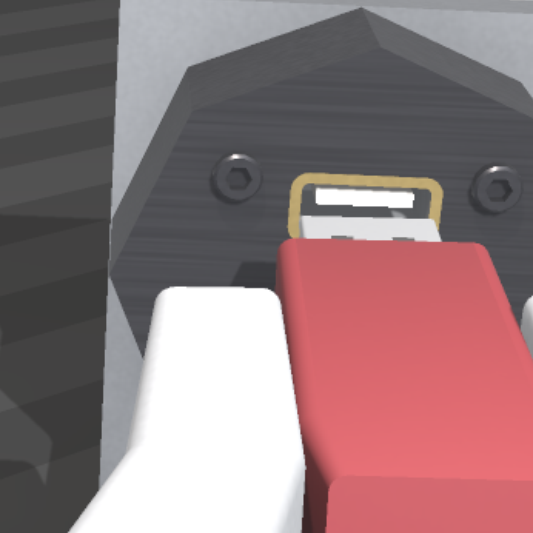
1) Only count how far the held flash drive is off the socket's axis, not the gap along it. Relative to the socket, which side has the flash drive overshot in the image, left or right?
Left

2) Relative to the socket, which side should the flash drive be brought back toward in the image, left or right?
Right

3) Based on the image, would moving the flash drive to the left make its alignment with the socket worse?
Yes

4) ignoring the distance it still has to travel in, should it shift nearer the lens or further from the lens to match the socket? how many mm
further from the lens, 3 mm

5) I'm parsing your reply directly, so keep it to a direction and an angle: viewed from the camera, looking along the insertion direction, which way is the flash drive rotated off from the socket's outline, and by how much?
counterclockwise 2°

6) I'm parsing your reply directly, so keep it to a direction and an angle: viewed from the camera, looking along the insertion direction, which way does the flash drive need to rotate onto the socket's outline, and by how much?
clockwise 2°

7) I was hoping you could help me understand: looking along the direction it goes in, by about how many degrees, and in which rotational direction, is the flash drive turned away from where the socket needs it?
2° counterclockwise

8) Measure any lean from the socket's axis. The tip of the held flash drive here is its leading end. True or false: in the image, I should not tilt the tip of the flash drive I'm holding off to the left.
False

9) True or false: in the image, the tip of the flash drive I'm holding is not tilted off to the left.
True
